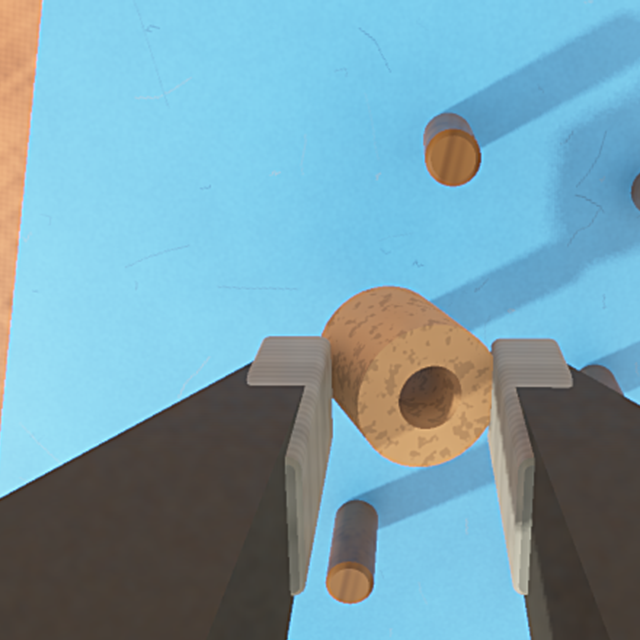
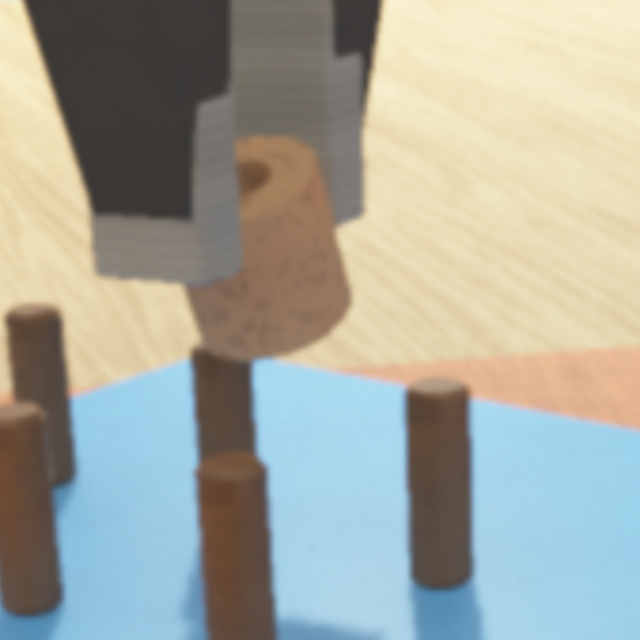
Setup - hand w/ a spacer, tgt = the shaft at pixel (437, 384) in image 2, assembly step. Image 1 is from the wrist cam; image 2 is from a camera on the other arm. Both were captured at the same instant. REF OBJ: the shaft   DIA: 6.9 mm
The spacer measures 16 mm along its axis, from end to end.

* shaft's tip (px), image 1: [453, 158]
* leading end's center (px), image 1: [382, 351]
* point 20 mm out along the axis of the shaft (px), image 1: [460, 186]
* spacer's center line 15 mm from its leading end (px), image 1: [425, 393]
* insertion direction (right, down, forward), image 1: [-0.04, -0.37, 0.93]
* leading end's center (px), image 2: [275, 316]
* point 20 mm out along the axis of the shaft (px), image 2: [432, 181]
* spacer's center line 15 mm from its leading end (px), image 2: [239, 192]
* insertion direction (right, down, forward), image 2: [0.04, 0.89, 0.46]
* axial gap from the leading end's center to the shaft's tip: 3 mm
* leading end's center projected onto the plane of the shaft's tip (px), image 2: [277, 344]
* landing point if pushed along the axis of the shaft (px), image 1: [383, 344]
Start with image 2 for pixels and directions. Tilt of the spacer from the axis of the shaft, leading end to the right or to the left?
right
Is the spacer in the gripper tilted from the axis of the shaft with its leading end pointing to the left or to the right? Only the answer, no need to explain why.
right
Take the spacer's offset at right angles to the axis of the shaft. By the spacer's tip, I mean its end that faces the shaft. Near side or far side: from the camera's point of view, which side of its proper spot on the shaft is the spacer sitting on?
Far side
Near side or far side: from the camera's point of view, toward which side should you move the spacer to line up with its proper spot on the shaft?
Near side
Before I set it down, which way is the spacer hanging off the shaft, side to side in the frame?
Left
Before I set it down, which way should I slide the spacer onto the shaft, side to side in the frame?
Right
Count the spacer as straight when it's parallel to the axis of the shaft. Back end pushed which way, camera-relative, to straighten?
Away from the camera.
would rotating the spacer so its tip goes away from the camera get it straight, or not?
no
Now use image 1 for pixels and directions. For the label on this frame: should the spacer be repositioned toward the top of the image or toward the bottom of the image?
Top
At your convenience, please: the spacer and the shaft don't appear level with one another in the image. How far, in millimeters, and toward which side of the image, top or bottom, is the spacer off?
Toward the bottom, 23 mm
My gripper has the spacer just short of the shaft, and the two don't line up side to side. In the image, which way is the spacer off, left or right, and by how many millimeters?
Left, 9 mm
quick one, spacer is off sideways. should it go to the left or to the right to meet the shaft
to the right
